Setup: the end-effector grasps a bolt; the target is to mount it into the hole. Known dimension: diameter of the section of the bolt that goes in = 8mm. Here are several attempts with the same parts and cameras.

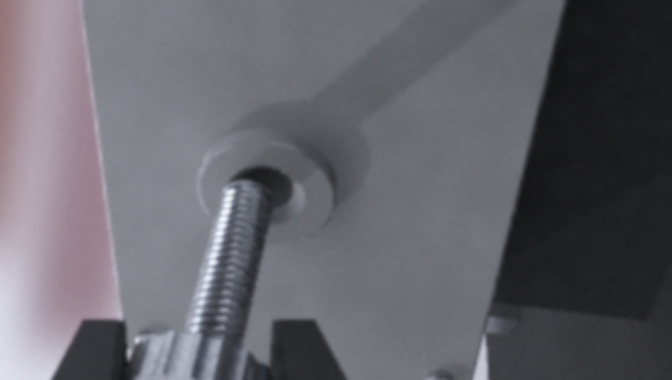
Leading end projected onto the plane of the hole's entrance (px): (249, 193)

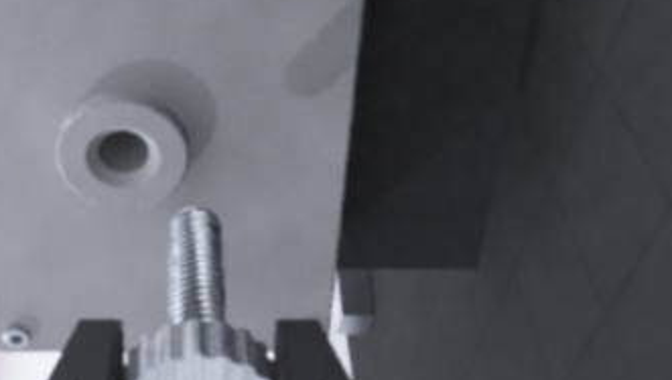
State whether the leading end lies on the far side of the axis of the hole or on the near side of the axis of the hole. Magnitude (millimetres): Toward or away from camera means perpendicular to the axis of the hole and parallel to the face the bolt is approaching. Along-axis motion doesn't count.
6.7 mm to the far side
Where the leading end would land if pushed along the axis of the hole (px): (195, 197)

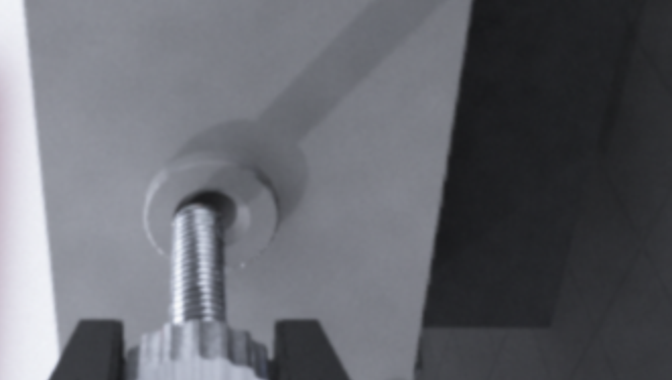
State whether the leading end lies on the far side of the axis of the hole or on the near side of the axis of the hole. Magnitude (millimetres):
0.4 mm to the far side
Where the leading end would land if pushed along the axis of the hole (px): (198, 221)

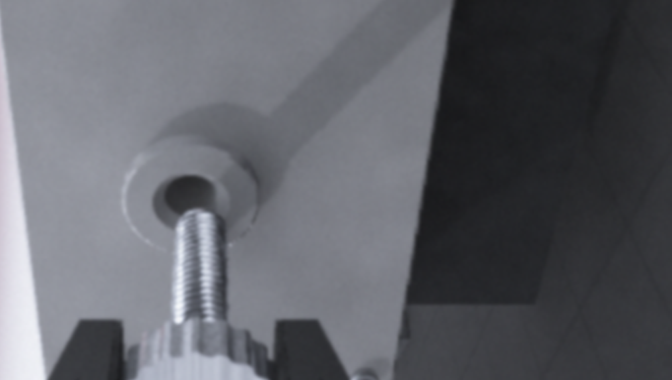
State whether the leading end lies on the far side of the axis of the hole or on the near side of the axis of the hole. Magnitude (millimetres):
4.5 mm to the far side
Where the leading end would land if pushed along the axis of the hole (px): (201, 226)

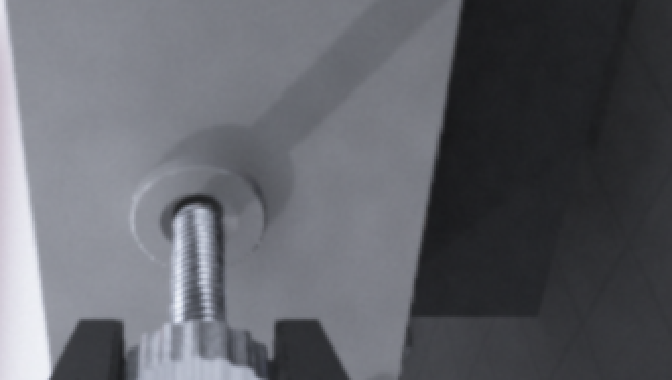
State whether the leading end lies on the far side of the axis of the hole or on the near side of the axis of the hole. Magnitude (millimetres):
0.0 mm
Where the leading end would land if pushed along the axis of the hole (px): (198, 222)

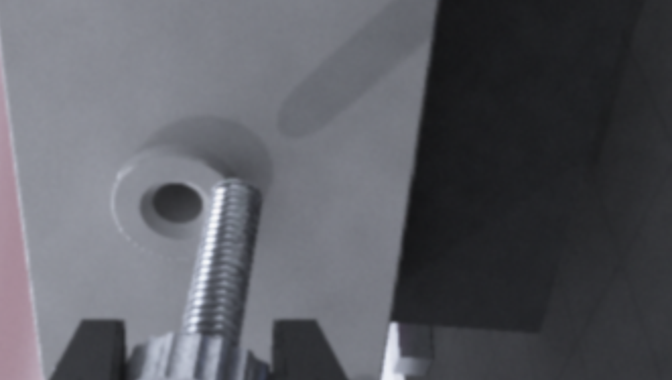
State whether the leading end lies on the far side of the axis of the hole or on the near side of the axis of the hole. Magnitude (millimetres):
7.1 mm to the near side
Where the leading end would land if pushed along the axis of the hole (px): (238, 183)

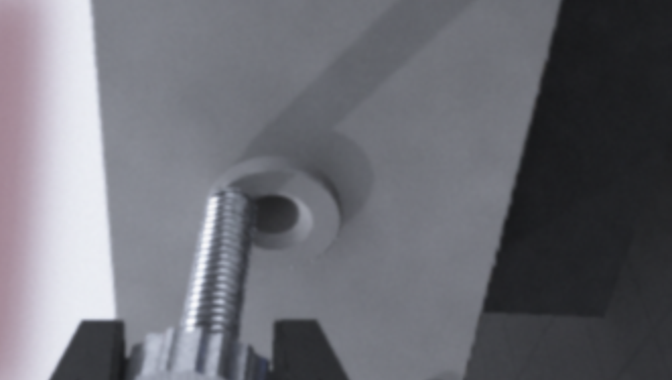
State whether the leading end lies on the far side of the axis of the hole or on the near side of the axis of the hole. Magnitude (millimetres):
4.1 mm to the near side
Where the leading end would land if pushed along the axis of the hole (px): (232, 201)

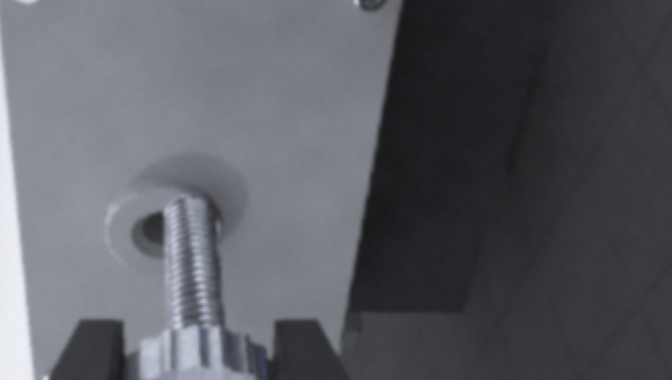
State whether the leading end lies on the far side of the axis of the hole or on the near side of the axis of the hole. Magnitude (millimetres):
17.7 mm to the near side
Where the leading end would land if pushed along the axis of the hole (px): (190, 155)
